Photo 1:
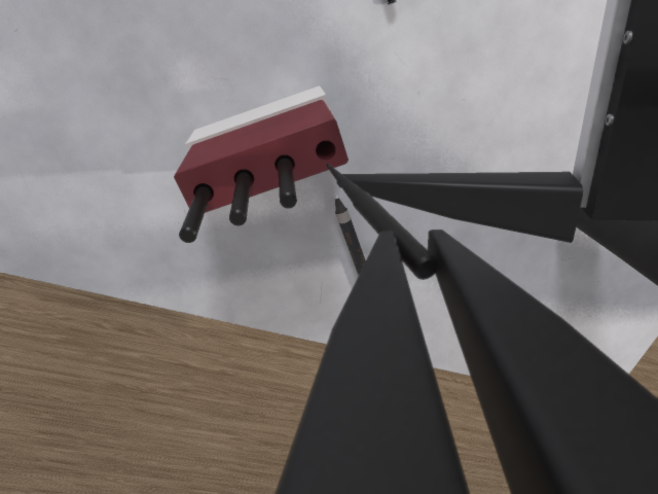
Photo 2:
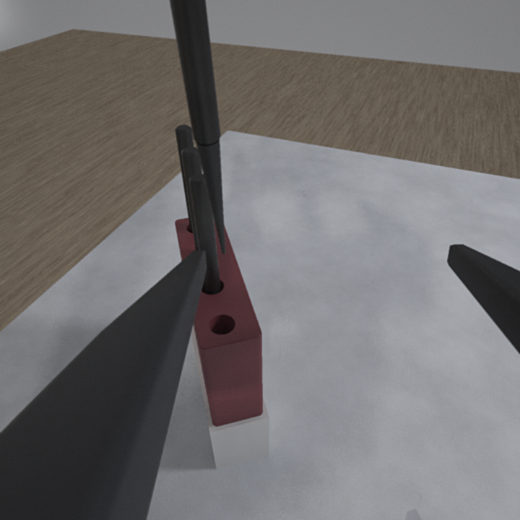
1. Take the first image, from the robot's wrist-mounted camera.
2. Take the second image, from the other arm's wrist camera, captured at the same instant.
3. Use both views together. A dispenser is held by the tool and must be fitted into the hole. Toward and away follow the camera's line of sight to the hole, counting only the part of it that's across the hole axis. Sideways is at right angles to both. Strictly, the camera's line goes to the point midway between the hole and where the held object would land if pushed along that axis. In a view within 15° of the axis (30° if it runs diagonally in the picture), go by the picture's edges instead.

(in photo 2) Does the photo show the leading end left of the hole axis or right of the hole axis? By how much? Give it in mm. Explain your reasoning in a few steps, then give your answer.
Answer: Leading end at [223, 252], hole at [222, 324]
Gap along the axis ≈ 41.3 mm
Pushed straight in, it lands at [229, 318]
Its miss has a component of 8.0 px right
Scale that way ≈ 2.11 px/mm
Offset = 8.0 / 2.11 = 3.8 mm
So: Right, 3.8 mm

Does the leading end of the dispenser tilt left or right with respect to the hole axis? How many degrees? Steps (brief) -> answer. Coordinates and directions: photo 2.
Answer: Leading end at [223, 252]
50 mm back along its center line: [209, 151]
If it were straight, that would be at [213, 137]
The difference has a component of 5.7 px left
At about 3.07 px/mm, that's 5.7 / 3.07 = 1.9 mm
Its tail end leans asin(1.9 / 50) = 2° that way, so its leading end points right
So: Right, 2°

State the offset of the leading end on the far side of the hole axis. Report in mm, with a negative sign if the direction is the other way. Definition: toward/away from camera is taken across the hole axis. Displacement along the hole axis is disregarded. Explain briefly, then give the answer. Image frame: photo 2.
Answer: Photo 2: leading end at [223, 252], hole at [222, 324]
Photo 1: leading end at [327, 164], hole at [325, 150]
Let g be the gap along the axis, d the offset away from photo 2's camera, and s the offset to the right in photo 2
s ≈ 3.8 mm
In photo 2 it looks 29.0 mm out along the axis: 0.65 g + 0.76 d - 0.01 s = 29.0
In photo 1 it looks -2.1 mm across the axis (right is positive): -0.98 d + 0.19 s = -2.1
Solving: g = 41.3 mm, d = 2.9 mm
So: 2.9

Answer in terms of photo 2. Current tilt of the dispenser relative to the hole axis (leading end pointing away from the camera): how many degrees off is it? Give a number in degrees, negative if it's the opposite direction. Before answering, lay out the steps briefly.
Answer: If it were straight, the dispenser would be seen about 50° from end-on
It's seen about 41° from end-on
Its tail end leans 50 - 41 = 9° toward the camera, so its leading end points away from the camera
So: 9

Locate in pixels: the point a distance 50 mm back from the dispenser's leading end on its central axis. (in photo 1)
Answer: [357, 196]

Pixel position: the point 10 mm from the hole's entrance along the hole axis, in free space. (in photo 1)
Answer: [327, 154]

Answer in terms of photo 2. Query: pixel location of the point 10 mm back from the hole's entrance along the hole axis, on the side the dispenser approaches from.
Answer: [220, 310]

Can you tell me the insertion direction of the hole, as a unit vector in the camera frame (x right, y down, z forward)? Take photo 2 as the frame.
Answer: [0.01, 0.76, 0.65]

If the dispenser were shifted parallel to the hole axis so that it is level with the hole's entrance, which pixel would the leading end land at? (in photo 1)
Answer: [319, 145]

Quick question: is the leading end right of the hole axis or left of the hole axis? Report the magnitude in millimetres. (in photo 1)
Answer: Left, 2.2 mm
